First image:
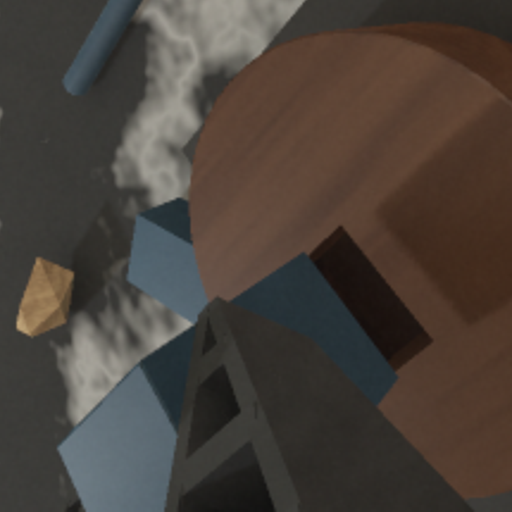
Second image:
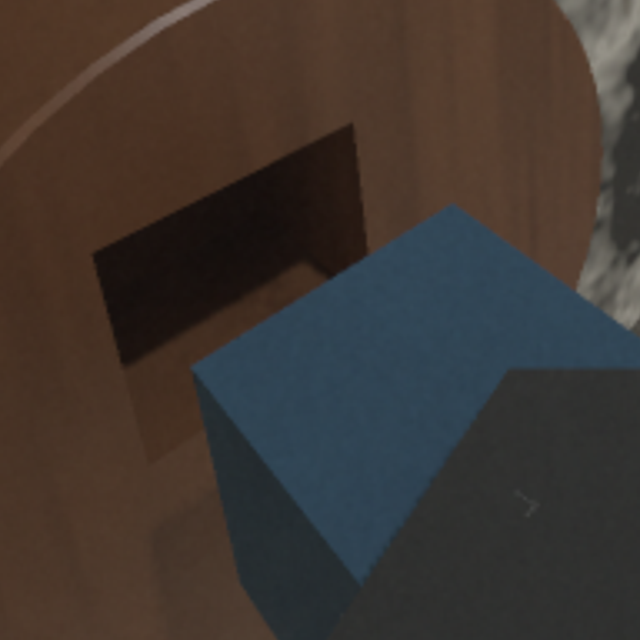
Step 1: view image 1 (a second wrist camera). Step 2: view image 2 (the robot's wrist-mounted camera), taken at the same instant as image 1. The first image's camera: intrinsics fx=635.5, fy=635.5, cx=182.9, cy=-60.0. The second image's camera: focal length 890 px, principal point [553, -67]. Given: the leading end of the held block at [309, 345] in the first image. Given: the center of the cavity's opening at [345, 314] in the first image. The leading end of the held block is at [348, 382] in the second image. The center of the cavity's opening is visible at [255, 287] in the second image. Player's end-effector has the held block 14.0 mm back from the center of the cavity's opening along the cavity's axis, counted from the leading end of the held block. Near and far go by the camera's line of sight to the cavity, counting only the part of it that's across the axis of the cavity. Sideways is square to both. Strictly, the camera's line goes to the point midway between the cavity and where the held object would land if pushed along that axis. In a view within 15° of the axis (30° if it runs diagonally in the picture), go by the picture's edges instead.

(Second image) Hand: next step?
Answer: It's lined up and straight, so push it straight in.

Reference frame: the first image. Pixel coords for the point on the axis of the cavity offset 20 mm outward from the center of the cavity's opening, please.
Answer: [291, 363]

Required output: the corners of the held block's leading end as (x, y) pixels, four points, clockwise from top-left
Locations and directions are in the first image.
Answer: [233, 319], [305, 250], [399, 376], [313, 443]

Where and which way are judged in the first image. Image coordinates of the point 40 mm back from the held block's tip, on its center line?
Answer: [151, 491]

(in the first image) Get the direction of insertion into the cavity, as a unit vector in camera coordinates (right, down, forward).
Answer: [0.63, 0.07, 0.78]

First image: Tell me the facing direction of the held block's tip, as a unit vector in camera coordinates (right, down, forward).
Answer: [0.62, 0.06, 0.78]

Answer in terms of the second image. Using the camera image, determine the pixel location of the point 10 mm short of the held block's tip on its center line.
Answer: [430, 467]

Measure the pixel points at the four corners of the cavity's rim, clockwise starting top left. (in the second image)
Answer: [91, 253], [353, 121], [375, 312], [148, 466]

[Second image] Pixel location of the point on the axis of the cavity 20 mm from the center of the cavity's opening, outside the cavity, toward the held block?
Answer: [393, 432]

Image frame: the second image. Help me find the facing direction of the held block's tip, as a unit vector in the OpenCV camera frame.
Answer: [-0.72, -0.27, 0.65]

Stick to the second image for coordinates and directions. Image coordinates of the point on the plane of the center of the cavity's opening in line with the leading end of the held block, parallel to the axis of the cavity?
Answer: [257, 287]

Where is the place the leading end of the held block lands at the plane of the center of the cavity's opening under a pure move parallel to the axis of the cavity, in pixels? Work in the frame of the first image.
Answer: [344, 313]

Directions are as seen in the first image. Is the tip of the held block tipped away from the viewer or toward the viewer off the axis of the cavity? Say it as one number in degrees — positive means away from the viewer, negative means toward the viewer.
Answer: 0
